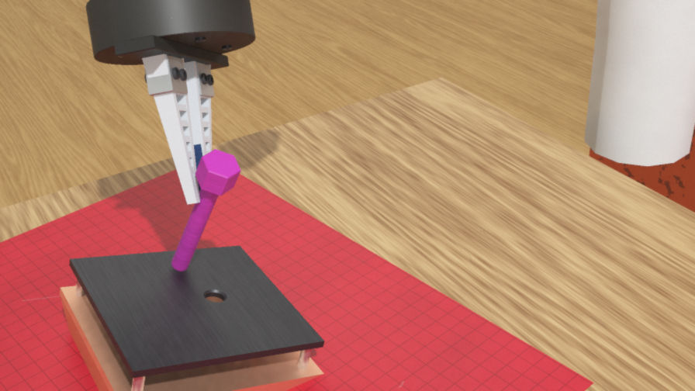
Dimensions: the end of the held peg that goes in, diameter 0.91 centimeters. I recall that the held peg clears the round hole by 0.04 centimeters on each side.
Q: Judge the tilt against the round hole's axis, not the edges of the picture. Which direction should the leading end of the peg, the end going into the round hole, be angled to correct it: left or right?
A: right
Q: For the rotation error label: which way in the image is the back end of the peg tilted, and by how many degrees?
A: Right, 9°
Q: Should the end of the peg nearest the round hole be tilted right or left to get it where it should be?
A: right
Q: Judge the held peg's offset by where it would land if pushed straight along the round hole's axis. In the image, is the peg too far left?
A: Yes
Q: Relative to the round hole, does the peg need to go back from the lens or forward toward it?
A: Forward toward the lens, 22.8 mm.
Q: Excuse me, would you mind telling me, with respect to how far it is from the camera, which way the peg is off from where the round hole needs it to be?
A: Too far from the camera
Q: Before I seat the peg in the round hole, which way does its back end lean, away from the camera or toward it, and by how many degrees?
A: Toward the camera, by 20 degrees.
